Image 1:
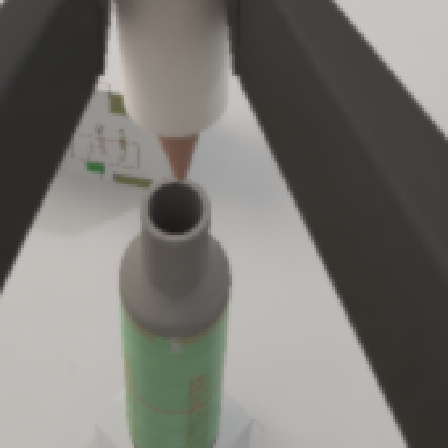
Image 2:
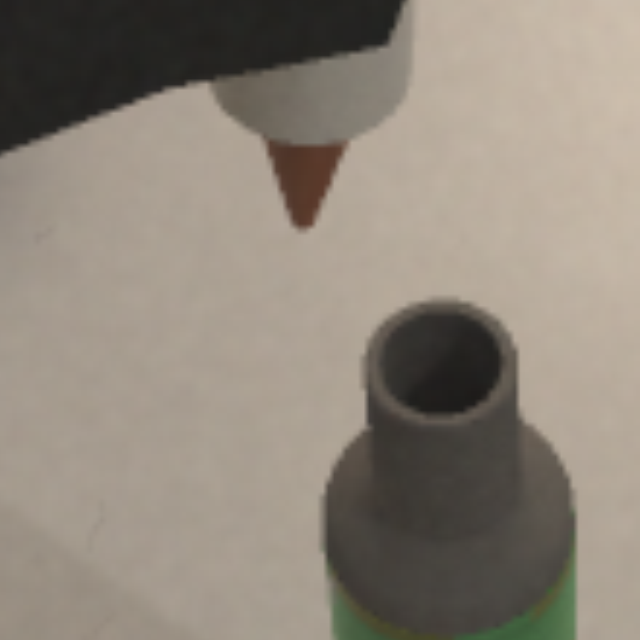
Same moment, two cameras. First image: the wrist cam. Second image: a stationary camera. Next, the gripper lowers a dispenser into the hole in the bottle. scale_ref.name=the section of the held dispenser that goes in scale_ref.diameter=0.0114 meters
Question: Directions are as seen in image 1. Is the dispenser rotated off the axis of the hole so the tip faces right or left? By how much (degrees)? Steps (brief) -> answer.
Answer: Tip at (181, 175)
30 mm back along its center line: (174, 62)
If it were straight, that would be at (182, 76)
The difference has a component of 8.0 px left
At about 6.05 px/mm, that's 8.0 / 6.05 = 1.3 mm
Its back end leans asin(1.3 / 30) = 2° that way, so its tip points right
Final answer: right, 2 degrees

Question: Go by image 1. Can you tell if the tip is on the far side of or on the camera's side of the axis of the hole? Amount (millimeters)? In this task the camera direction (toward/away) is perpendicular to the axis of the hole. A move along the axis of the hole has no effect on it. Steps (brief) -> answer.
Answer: Image 1: tip at (181, 175), hole at (175, 208)
Image 2: tip at (302, 219), hole at (440, 362)
Let g be the gap along the axis, d the offset away from image 1's camera, and s the offset to the right in image 1
s ≈ 1.0 mm
In image 1 it looks 5.5 mm out along the axis: 0.49 g + 0.87 d = 5.5
In image 2 it looks -11.9 mm across the axis (right is positive): 0.96 d + 0.28 s = -11.9
Solving: g = 33.8 mm, d = -12.7 mm
Final answer: camera's side, 12.7 mm

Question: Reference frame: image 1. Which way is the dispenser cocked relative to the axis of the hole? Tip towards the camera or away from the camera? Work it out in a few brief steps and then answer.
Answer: If it were straight, the dispenser would be seen about 31° from end-on
It's seen about 37° from end-on
Its back end leans 37 - 31 = 6° away from the camera, so its tip points towards the camera
Final answer: towards
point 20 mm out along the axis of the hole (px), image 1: (175, 155)
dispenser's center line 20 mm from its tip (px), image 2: (307, 80)
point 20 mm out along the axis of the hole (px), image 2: (435, 252)
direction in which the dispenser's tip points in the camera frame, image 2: [-0.06, 0.62, 0.78]
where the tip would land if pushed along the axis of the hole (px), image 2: (321, 409)
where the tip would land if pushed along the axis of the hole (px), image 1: (179, 266)
